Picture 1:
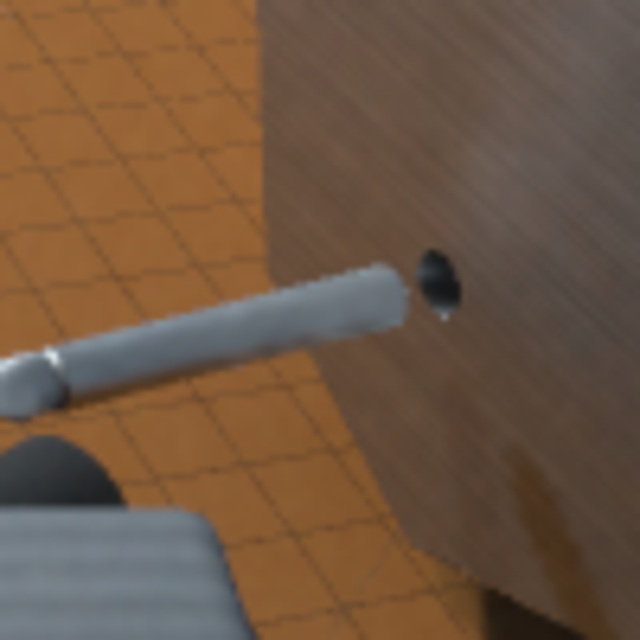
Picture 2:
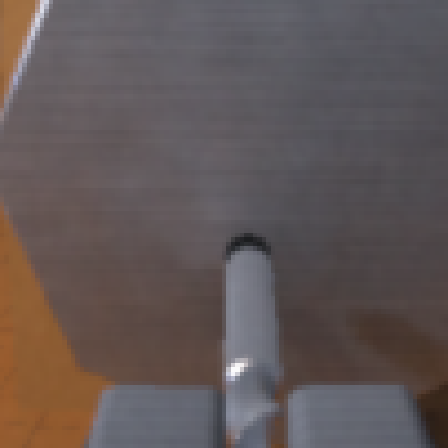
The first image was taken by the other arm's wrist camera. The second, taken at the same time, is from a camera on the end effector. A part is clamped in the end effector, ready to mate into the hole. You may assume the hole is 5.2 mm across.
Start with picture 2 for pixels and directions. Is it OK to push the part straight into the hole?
Yes. It's lined up and straight, so push it straight in.
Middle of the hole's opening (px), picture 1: x=438, y=282
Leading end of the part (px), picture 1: x=391, y=294
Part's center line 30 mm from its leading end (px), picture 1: x=63, y=378
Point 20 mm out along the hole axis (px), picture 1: x=228, y=335
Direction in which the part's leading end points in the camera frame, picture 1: [0.89, -0.14, 0.44]
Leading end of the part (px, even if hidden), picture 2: x=248, y=268
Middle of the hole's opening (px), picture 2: x=248, y=255
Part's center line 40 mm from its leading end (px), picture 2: x=255, y=435
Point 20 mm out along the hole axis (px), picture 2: x=250, y=319
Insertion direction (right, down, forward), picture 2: [0.00, -0.19, 0.98]
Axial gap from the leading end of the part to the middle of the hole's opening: 4.6 mm
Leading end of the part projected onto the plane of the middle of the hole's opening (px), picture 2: x=248, y=255
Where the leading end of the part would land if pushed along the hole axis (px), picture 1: x=438, y=282
